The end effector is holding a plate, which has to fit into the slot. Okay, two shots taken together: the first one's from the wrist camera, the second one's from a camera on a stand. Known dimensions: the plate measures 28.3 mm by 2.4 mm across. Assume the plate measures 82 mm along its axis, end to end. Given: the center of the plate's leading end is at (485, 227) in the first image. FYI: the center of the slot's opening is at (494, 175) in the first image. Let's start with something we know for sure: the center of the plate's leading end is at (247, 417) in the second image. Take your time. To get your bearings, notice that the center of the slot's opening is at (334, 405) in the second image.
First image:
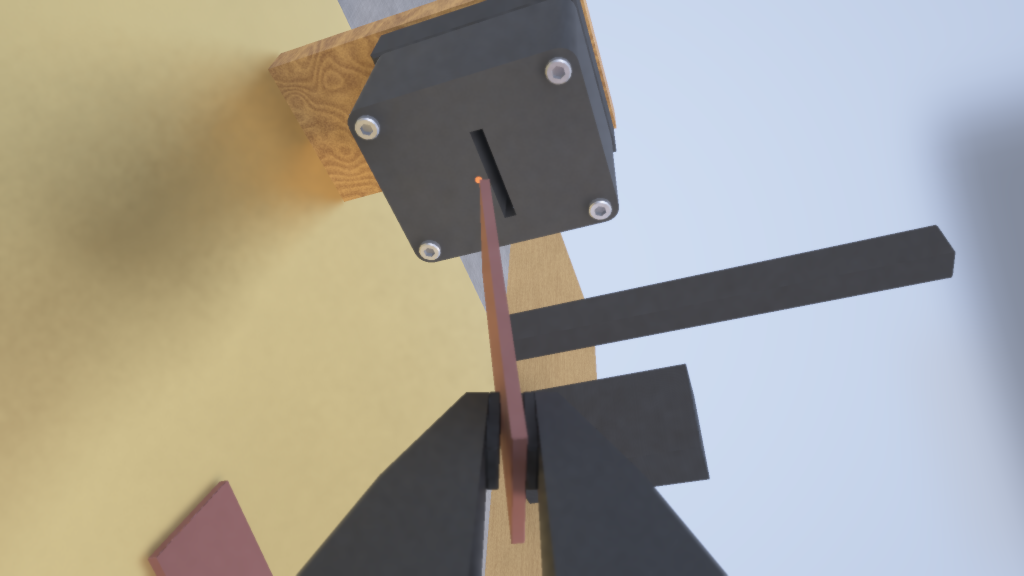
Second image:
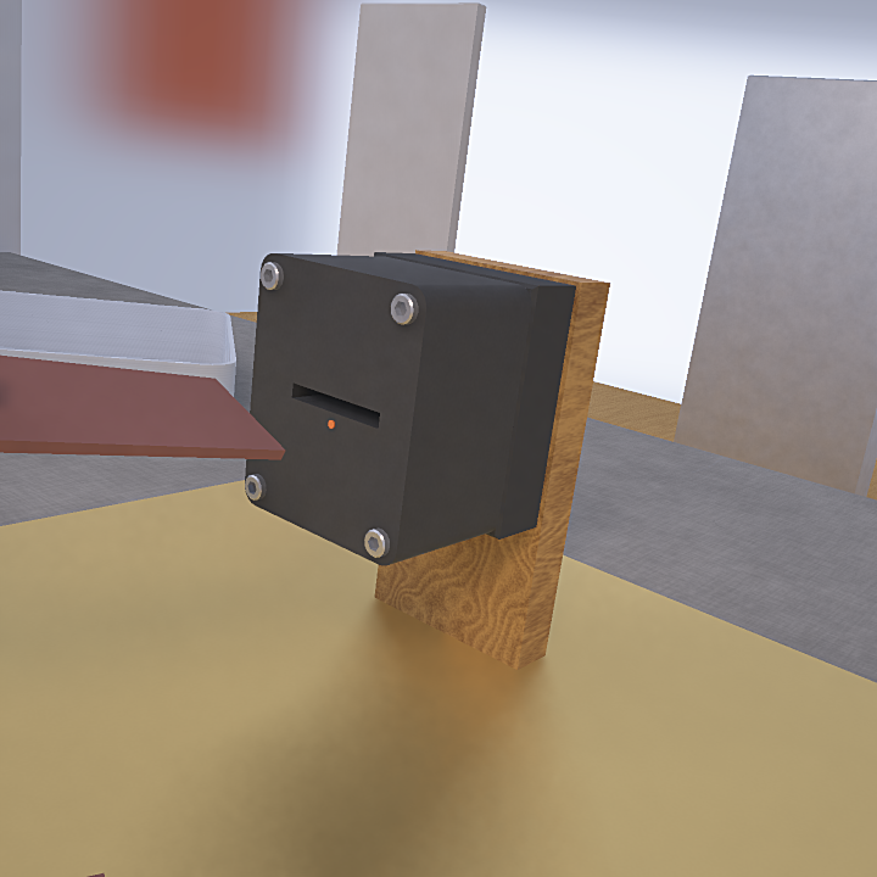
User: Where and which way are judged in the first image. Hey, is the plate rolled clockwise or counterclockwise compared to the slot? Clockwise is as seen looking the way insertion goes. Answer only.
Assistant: Clockwise
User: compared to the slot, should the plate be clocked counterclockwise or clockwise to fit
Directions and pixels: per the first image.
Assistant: counterclockwise
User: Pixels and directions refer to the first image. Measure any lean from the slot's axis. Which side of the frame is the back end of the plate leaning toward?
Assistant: Right
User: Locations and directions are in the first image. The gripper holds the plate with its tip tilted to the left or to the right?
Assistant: The tip is tilted to the left.
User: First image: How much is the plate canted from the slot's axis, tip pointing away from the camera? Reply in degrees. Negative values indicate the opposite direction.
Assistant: 4
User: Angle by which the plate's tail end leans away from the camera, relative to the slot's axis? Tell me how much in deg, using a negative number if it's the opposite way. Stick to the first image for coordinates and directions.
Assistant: -4
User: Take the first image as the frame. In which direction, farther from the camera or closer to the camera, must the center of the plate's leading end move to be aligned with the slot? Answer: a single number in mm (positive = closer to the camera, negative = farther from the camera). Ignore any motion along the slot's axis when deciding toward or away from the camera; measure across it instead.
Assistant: 0
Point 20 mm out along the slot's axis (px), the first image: (488, 214)
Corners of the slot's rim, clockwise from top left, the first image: (469, 132), (482, 128), (516, 215), (504, 218)
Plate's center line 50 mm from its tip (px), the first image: (502, 360)
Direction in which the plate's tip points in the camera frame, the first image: [-0.10, -0.60, 0.79]
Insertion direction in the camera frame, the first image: [0.06, -0.65, 0.76]
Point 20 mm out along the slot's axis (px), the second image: (268, 413)
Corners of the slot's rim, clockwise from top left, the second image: (293, 382), (380, 412), (378, 428), (291, 397)
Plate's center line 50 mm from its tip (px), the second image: (26, 402)
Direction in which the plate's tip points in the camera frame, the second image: [0.62, 0.02, 0.79]
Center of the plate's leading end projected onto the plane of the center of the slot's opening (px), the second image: (334, 406)
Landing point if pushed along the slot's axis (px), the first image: (493, 175)
